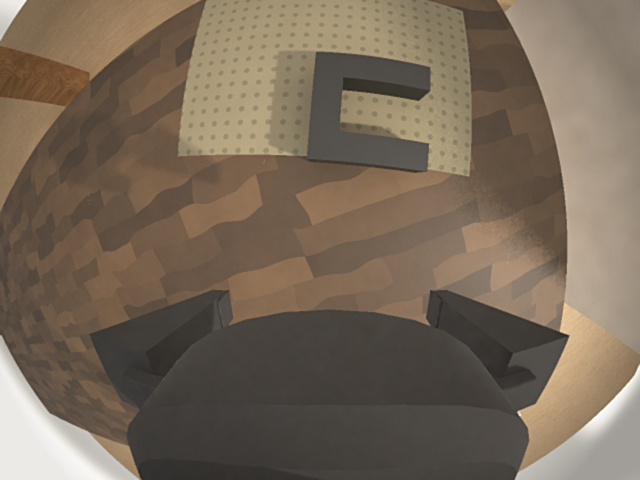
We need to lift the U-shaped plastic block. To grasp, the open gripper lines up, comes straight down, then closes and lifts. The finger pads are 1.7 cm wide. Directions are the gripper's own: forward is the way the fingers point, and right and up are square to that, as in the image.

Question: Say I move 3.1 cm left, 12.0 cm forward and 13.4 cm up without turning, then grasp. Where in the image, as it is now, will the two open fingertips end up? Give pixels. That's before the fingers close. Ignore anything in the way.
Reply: [241, 114] and [351, 108]

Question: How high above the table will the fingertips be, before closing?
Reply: 1.9 cm

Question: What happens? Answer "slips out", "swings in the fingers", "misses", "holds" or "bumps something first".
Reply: holds
